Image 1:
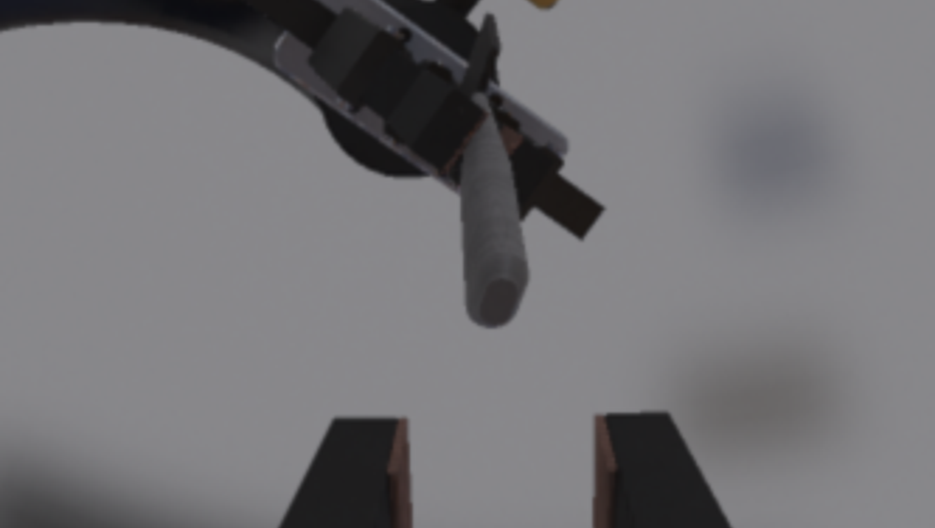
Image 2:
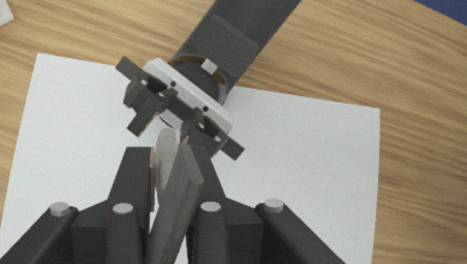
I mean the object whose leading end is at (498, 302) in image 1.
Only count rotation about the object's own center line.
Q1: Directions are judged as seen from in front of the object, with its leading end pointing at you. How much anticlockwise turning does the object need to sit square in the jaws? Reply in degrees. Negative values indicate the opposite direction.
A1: -19
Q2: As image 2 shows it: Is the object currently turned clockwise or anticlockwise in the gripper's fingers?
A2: Clockwise
